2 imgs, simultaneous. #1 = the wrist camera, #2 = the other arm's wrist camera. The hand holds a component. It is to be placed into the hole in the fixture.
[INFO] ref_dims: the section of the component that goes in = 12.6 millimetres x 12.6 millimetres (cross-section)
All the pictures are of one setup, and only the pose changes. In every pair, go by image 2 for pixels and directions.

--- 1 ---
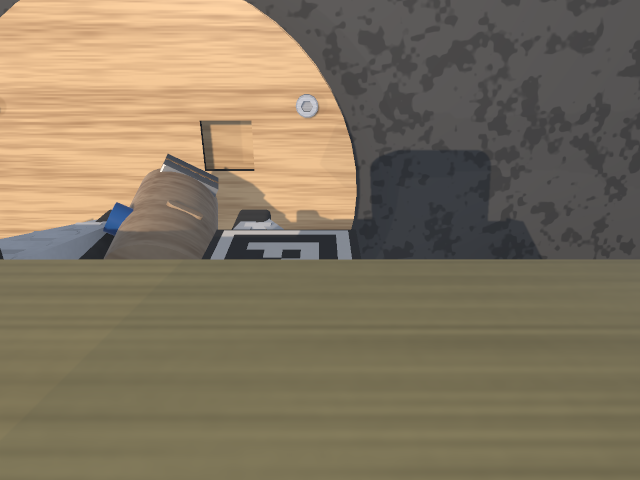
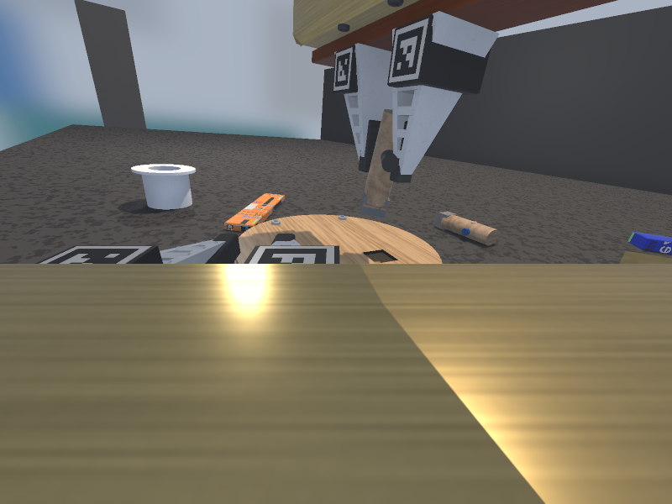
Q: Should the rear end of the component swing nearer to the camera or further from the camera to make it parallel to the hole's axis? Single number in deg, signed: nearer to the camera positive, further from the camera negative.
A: -9.3

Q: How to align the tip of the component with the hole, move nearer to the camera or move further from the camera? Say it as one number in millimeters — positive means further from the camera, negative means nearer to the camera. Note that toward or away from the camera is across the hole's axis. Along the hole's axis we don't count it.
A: -2.6

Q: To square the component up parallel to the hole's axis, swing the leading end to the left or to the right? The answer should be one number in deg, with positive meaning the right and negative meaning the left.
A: +6.6

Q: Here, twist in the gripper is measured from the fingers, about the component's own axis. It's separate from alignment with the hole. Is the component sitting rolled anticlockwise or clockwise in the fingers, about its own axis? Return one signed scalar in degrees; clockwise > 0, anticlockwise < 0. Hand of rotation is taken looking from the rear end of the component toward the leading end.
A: +30.7
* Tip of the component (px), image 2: (371, 210)
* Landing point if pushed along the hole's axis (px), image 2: (366, 252)

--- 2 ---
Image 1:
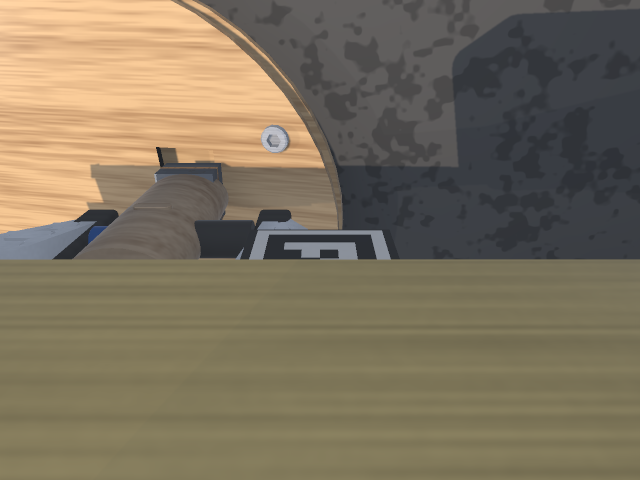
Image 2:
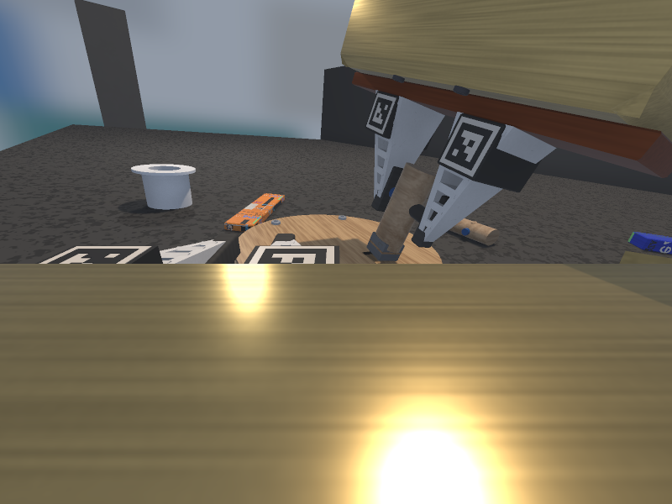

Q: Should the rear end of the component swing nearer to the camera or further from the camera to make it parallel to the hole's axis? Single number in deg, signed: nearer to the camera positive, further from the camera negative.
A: -2.1

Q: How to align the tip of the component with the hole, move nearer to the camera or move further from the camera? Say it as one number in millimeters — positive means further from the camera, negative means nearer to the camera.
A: +3.3

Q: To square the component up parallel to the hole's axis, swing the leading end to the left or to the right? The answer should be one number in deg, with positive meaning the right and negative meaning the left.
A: +13.9

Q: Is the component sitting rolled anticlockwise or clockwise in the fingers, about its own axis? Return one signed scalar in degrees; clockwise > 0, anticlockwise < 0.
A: 0.0
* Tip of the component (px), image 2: (381, 254)
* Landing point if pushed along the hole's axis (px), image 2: (380, 258)

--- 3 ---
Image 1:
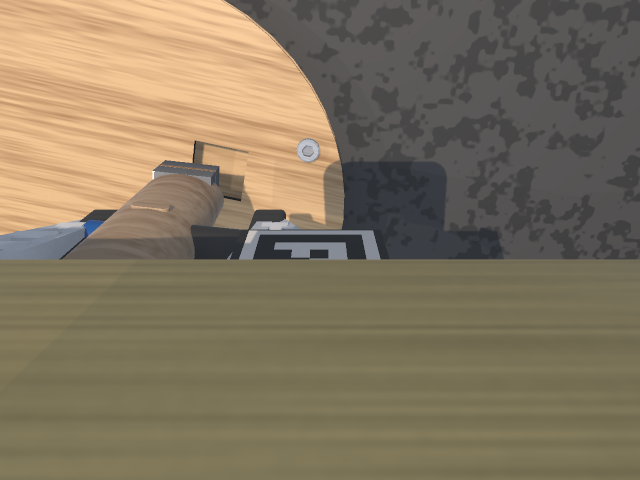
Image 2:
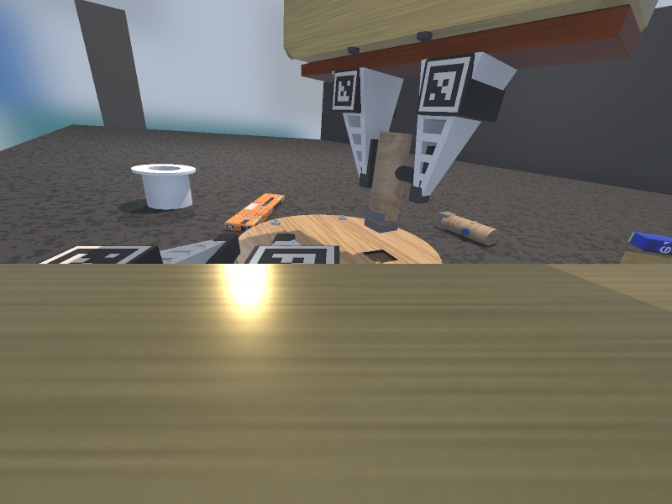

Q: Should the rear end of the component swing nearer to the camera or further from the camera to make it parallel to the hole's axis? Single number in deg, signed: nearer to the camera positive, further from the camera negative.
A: 0.0

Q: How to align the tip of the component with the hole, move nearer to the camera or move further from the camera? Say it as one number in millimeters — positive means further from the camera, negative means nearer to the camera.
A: -2.2

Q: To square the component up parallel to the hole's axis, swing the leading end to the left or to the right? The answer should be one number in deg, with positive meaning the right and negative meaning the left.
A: 0.0

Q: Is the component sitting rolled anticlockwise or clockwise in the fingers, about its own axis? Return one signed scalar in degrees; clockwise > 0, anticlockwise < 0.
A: +6.5
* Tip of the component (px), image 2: (380, 228)
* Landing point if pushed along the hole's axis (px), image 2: (376, 254)

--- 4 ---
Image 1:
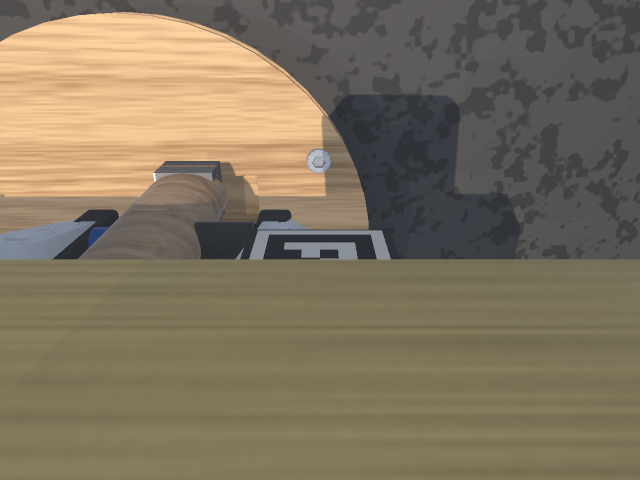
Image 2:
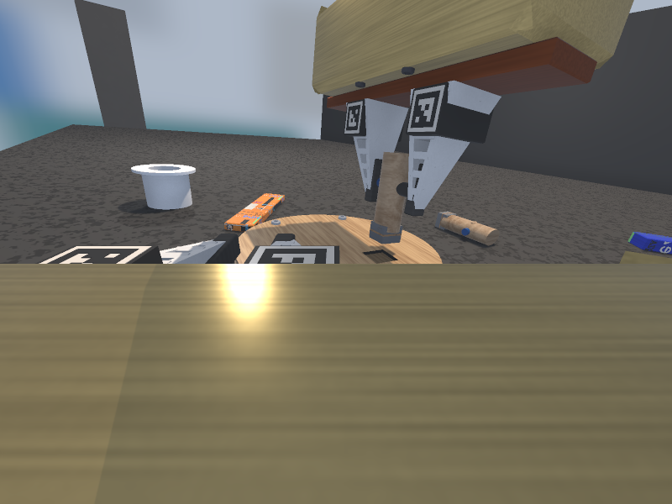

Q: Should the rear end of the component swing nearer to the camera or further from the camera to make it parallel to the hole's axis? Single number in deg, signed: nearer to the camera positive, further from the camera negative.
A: +4.0

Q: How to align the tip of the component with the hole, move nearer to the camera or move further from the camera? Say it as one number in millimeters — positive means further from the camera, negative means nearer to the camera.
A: -9.8

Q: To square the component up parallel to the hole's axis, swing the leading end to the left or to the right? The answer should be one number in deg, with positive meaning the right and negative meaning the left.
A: -0.6

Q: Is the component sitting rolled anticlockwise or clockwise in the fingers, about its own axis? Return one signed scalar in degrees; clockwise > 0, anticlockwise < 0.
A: 0.0
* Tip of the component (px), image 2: (384, 240)
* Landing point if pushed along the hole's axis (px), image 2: (382, 249)
